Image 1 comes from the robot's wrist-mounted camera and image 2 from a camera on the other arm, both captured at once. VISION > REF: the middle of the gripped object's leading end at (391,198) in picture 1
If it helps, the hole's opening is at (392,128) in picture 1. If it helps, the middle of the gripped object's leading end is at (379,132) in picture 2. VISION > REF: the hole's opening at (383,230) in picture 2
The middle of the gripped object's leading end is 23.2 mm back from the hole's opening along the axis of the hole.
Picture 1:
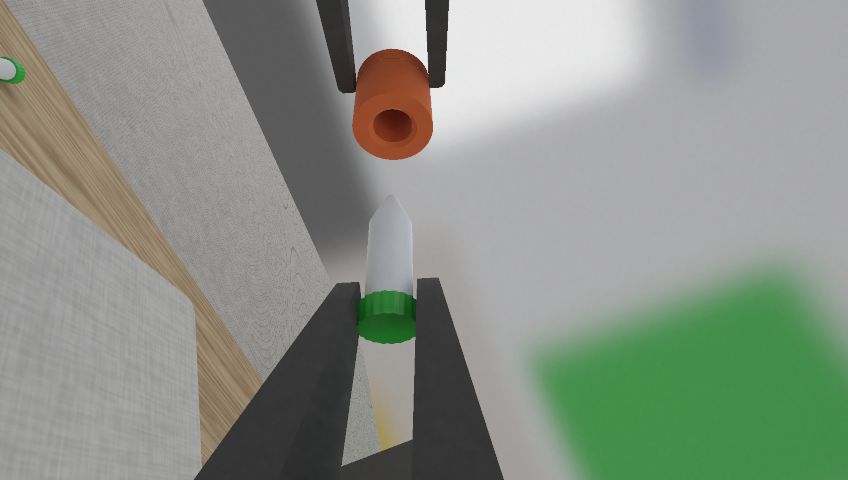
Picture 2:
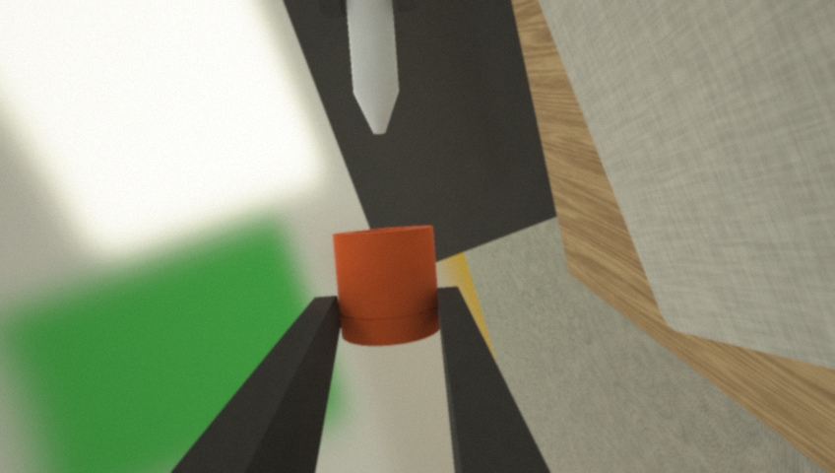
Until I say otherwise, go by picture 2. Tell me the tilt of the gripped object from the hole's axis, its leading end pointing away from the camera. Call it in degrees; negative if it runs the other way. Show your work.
If it were straight, the gripped object would be seen about 100° from end-on
It's seen about 100° from end-on
Its tail end leans 100 - 100 = 0°
Answer: 0

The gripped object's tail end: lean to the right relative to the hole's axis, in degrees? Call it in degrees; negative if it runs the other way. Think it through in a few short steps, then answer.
Leading end at (379,132)
30 mm back along its center line: (369,4)
If it were straight, that would be at (368,5)
The difference has a component of 0.8 px to the right
At about 4.23 px/mm, that's 0.8 / 4.23 = 0.2 mm
Its tail end leans asin(0.2 / 30) = 0° that way
Answer: 0

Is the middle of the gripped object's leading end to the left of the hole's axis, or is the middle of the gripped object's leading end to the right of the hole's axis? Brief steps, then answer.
Leading end at (379,132), hole at (383,230)
Gap along the axis ≈ 23.2 mm
Pushed straight in, it lands at (387,229)
Its miss has a component of 4.5 px to the right
Scale that way ≈ 4.21 px/mm
Offset = 4.5 / 4.21 = 1.1 mm
Answer: Right

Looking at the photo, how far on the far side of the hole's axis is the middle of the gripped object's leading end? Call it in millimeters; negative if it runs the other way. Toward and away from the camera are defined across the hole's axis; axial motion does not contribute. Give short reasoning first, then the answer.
Picture 2: leading end at (379,132), hole at (383,230)
Picture 1: leading end at (391,198), hole at (392,128)
Let g be the gap along the axis, d the offset away from picture 2's camera, and s the offset to the right in picture 2
s ≈ 1.1 mm
In picture 2 it looks 23.4 mm out along the axis: 1.0 g + 0.04 d = 23.4
In picture 1 it looks 17.7 mm out along the axis: 0.6 g + 0.79 d + 0.15 s = 17.7
Solving: g = 23.2 mm, d = 4.6 mm
Answer: 4.6
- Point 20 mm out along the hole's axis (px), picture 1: (392,176)
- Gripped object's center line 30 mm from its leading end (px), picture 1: (389,294)
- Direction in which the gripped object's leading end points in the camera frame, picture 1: [-0.03, -0.77, 0.64]
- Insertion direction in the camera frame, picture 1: [-0.04, -0.77, 0.63]
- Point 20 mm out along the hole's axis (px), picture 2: (375,143)
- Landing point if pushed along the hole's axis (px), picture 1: (392,142)

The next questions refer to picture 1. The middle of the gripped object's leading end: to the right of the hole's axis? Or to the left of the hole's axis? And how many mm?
Left, 0.2 mm

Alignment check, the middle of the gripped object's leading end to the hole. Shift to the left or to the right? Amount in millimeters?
Right, 0.2 mm
